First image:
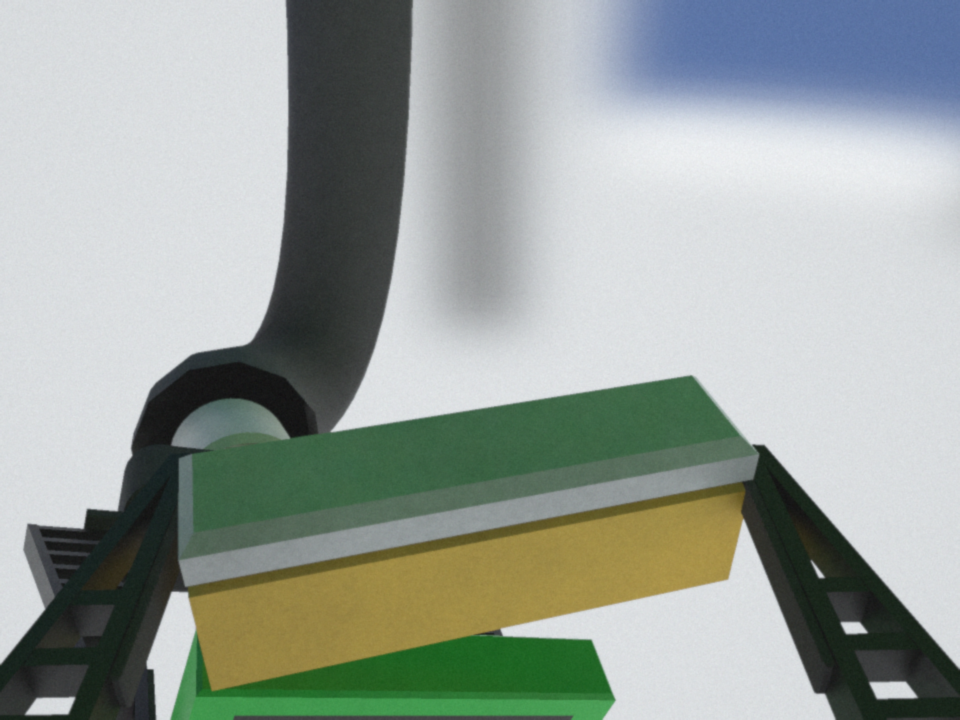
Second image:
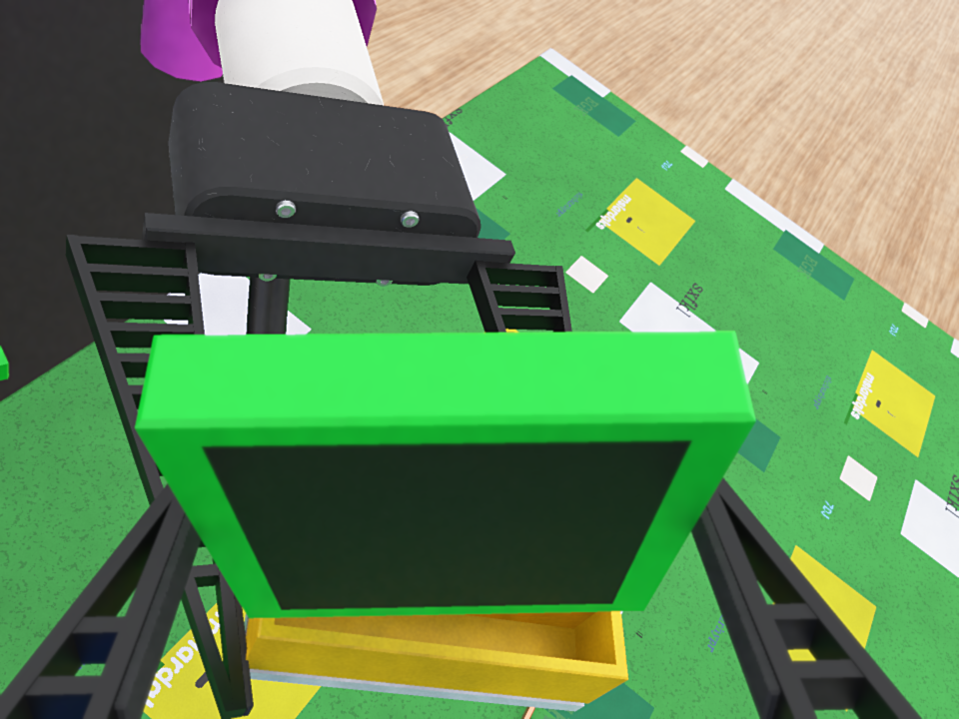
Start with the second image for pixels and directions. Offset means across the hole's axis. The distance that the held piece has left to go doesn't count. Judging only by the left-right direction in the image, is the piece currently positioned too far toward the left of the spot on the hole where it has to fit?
Yes

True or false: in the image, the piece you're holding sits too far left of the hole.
True

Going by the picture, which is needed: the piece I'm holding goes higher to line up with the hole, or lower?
higher

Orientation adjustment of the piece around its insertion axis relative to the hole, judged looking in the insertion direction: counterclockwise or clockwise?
clockwise

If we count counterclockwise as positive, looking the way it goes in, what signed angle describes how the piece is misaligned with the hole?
2°

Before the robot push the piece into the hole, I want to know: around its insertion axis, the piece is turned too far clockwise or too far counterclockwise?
Too far counterclockwise

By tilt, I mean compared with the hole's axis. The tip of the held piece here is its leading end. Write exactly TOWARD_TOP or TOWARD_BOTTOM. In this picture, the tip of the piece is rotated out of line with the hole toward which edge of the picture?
TOWARD_TOP

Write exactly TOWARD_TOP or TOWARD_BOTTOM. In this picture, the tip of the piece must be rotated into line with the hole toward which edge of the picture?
TOWARD_BOTTOM

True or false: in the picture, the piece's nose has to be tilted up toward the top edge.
False

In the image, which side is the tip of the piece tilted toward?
Right
